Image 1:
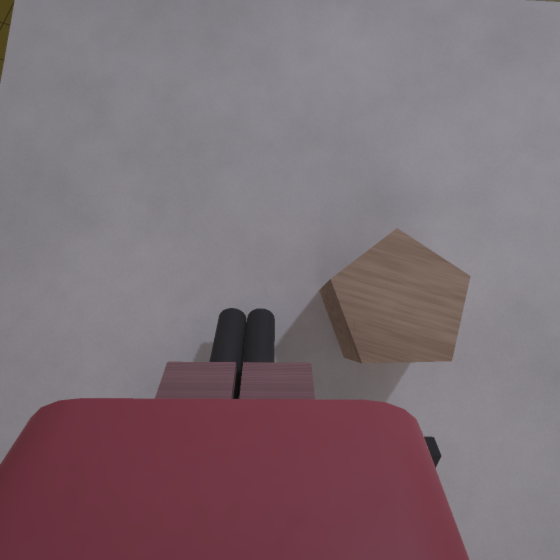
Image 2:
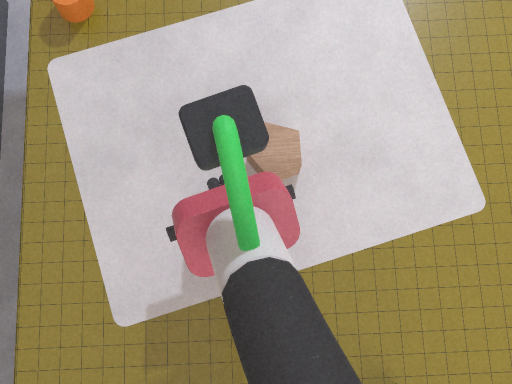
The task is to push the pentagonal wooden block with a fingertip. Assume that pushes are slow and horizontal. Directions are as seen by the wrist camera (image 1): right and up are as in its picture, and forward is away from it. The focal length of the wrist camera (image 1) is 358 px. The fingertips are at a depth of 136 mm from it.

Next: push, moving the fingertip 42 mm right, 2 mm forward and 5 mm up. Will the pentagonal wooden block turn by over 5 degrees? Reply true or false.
false

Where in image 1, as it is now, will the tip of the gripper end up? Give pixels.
(355, 308)

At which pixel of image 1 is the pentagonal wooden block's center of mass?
(388, 304)

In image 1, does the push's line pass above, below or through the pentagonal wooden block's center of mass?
Through it
